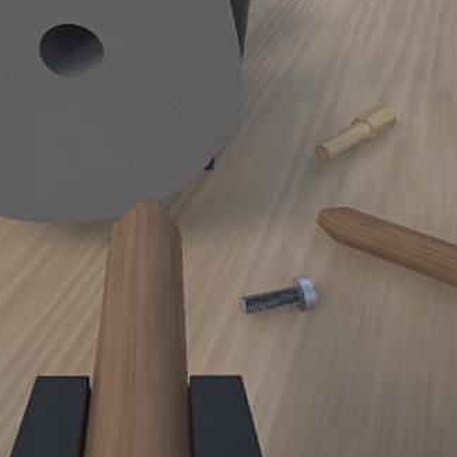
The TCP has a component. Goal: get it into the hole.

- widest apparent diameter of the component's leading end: 25 px
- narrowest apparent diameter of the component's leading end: 19 px
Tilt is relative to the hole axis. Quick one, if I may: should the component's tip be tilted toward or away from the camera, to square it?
Toward
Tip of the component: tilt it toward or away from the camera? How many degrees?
Toward, 8°
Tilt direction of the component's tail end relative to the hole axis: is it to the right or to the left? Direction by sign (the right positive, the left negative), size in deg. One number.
-1
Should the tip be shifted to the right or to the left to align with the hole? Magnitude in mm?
22.2 mm left
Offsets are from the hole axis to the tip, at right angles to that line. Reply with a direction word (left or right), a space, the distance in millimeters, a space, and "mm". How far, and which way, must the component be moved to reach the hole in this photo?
left 22.2 mm
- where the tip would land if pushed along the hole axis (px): [151, 96]
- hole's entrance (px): [71, 52]
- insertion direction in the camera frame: [0.00, -0.63, 0.78]
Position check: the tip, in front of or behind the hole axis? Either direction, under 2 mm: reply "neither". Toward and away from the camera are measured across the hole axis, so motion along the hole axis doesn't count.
behind
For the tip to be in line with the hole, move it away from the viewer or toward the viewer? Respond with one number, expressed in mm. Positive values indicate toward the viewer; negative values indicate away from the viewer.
+10.2
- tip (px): [146, 208]
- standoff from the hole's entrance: 39.6 mm
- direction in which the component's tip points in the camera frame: [-0.01, -0.52, 0.86]
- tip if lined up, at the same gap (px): [42, 161]
